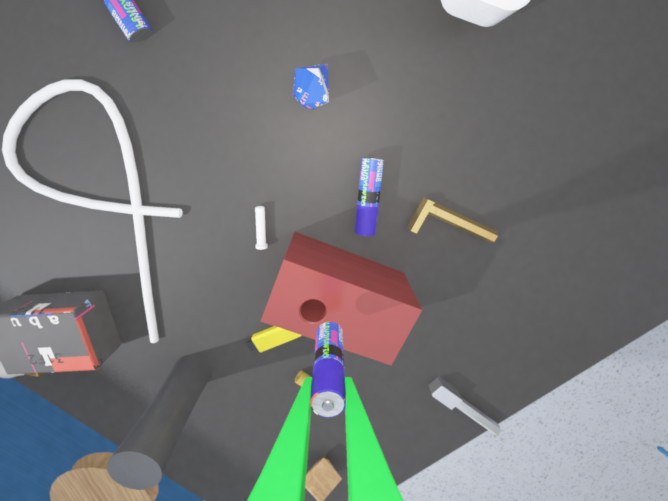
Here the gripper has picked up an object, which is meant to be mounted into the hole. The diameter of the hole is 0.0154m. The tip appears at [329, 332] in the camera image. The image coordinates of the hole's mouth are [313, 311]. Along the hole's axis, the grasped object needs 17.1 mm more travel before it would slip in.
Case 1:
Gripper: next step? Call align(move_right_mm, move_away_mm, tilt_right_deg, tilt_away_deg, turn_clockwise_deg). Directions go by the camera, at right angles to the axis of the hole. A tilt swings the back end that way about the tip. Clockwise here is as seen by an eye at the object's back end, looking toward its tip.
align(-10.0, -2.3, 0, 0, 0)
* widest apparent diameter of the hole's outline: 26 px
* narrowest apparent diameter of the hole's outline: 23 px
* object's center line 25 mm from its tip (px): [329, 363]
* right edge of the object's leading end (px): [342, 333]
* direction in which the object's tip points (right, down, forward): [0.00, -0.34, 0.94]
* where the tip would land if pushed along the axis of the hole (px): [330, 316]
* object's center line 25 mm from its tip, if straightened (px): [329, 363]
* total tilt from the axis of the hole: 0°
